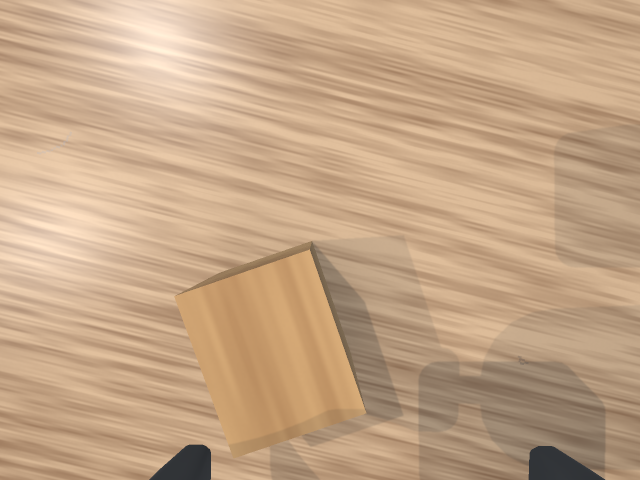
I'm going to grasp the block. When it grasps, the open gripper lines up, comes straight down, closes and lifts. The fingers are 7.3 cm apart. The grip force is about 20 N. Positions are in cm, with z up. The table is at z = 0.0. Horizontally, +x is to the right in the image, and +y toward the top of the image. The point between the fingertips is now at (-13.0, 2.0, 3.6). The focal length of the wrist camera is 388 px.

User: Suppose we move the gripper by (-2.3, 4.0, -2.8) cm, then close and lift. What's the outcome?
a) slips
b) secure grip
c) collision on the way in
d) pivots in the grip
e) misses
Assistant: b
